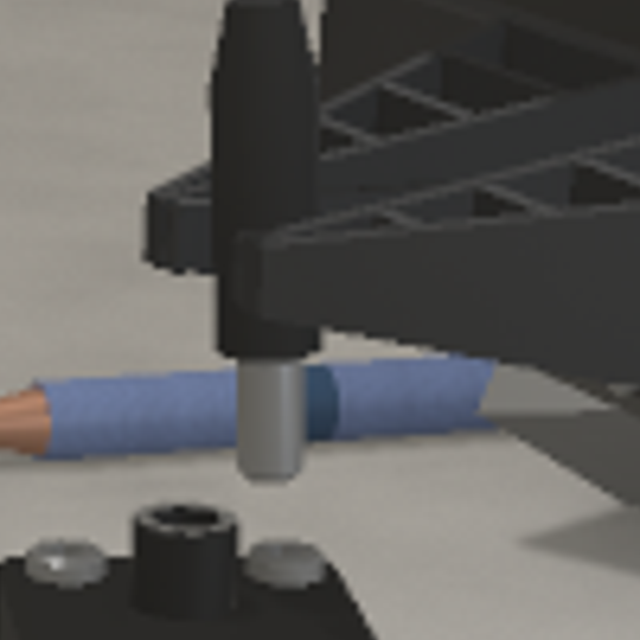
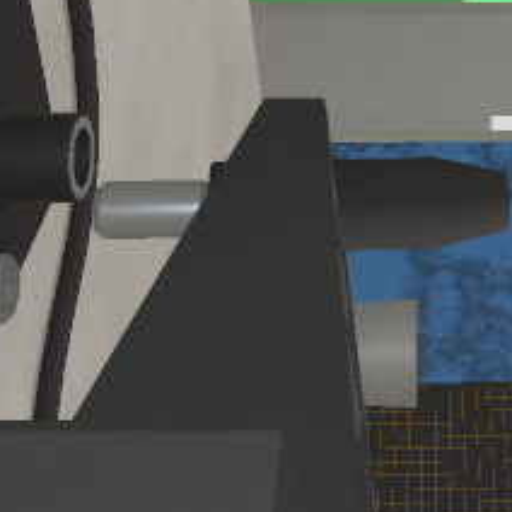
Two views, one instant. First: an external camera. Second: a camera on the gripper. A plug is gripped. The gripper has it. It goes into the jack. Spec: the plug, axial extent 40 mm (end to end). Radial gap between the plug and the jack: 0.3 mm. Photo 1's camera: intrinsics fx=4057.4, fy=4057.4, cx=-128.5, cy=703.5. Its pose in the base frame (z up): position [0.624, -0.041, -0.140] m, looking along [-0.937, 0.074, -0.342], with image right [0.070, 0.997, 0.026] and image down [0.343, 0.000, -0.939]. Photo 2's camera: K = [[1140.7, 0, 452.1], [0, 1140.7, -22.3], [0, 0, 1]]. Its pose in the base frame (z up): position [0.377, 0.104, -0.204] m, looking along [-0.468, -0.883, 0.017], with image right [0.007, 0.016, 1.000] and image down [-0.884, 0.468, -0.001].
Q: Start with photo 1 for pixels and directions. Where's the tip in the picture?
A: [270, 478]
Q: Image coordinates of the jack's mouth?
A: [186, 517]
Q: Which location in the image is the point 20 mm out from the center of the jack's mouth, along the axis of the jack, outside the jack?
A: [198, 282]
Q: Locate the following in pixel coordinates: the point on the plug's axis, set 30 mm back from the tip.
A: [264, 118]
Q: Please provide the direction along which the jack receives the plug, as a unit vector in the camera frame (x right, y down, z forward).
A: [-0.03, 0.94, 0.34]
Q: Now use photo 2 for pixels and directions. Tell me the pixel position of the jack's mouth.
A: [82, 157]
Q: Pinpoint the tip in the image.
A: [96, 210]
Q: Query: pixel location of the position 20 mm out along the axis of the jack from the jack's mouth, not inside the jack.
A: [279, 156]
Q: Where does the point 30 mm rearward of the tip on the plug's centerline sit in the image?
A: [407, 203]
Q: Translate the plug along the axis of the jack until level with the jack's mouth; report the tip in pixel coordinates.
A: [63, 210]
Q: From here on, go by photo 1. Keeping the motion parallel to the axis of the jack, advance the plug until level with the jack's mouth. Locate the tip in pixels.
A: [268, 514]
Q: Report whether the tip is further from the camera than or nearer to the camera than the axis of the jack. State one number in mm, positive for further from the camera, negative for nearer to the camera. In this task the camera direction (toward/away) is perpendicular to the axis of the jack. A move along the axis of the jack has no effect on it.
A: 2
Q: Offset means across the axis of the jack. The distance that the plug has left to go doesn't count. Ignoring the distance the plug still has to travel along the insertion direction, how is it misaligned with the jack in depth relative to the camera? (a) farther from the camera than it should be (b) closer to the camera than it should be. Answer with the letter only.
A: a
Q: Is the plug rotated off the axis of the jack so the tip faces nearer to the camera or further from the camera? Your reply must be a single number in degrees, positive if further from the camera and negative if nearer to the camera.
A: -1
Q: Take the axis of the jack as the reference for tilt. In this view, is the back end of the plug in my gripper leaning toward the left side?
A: Yes
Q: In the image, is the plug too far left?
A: No
